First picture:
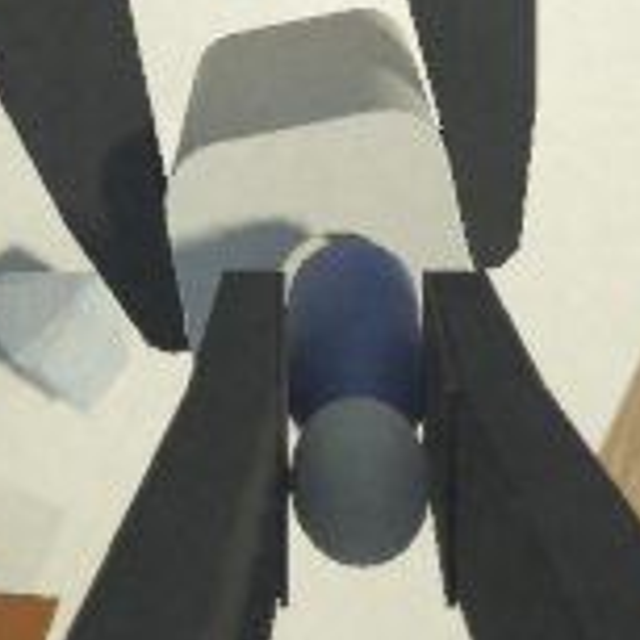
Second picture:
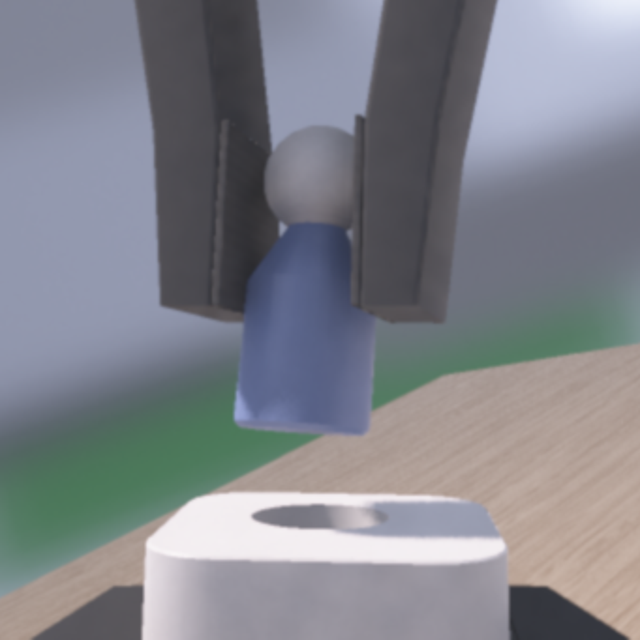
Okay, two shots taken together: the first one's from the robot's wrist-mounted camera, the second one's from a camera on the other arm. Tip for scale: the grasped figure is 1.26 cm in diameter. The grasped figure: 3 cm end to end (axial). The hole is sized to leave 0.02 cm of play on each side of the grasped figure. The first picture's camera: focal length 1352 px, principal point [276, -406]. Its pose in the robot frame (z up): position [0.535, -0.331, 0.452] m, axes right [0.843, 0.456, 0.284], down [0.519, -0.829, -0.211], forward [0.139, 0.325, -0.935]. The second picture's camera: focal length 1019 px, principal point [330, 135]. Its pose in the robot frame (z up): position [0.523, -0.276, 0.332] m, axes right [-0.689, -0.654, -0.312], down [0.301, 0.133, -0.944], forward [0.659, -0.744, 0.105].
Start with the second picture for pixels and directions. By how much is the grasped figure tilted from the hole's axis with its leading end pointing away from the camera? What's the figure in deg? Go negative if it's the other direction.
-8
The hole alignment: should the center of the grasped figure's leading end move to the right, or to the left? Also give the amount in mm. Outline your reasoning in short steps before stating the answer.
Leading end at [301, 431], hole at [320, 516]
Gap along the axis ≈ 8.0 mm
Pushed straight in, it lands at [300, 521]
Its miss has a component of 19.6 px to the left
Scale that way ≈ 10.79 px/mm
Offset = 19.6 / 10.79 = 1.8 mm
Answer: right, 1.8 mm
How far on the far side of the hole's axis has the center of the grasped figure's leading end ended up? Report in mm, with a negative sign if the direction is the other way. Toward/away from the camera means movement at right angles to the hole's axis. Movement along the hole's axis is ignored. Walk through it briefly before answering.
The second picture: leading end at [301, 431], hole at [320, 516]
The first picture: leading end at [353, 299], hole at [340, 296]
Let g be the gap along the axis, d the offset away from the second picture's camera, and s the offset to the right in the second picture
s ≈ -1.8 mm
In the second picture it looks 7.4 mm out along the axis: 0.98 g + 0.18 d = 7.4
In the first picture it looks 0.3 mm out along the axis: 0.4 g + 0.9 d + 0.17 s = 0.3
Solving: g = 8.1 mm, d = -2.9 mm
Answer: -2.9
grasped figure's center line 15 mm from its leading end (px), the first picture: [356, 403]
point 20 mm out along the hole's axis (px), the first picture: [348, 398]
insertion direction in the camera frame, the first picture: [0.01, 0.07, 1.00]
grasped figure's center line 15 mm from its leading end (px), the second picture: [313, 271]
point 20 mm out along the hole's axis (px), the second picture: [322, 301]
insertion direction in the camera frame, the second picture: [-0.01, 0.98, -0.18]
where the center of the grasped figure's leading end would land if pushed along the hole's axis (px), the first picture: [349, 264]
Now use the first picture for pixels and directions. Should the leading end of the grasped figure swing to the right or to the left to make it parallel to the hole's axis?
left
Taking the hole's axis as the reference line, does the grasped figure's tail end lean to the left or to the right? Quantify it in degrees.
left, 2°
